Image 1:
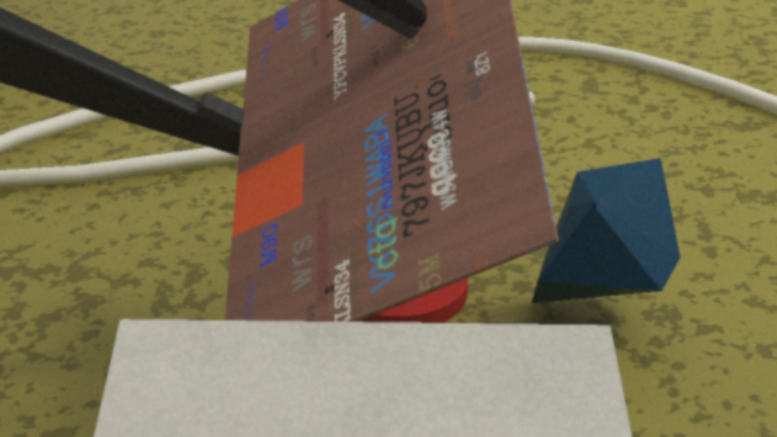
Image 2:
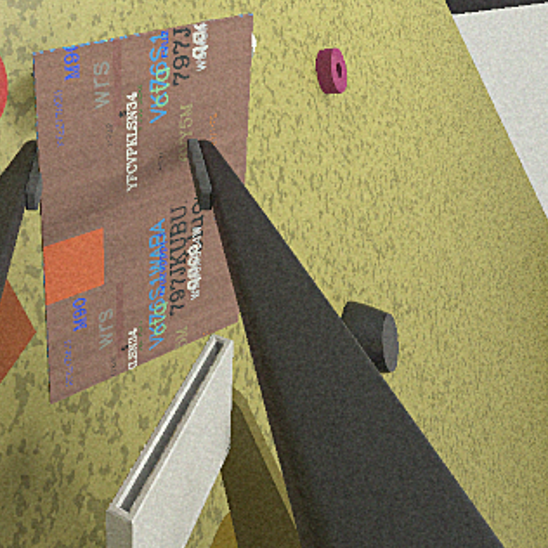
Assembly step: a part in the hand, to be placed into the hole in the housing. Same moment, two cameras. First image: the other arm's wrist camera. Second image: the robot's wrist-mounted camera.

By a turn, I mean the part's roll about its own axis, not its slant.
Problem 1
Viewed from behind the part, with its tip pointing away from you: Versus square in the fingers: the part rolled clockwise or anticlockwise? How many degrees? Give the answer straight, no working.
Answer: Anticlockwise, 28°
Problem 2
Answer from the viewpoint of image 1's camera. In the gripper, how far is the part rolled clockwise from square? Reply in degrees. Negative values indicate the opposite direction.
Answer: 28
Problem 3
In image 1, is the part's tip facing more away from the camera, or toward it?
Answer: Toward
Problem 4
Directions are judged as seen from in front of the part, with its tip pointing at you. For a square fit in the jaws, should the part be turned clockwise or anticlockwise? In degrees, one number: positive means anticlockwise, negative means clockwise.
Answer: 28
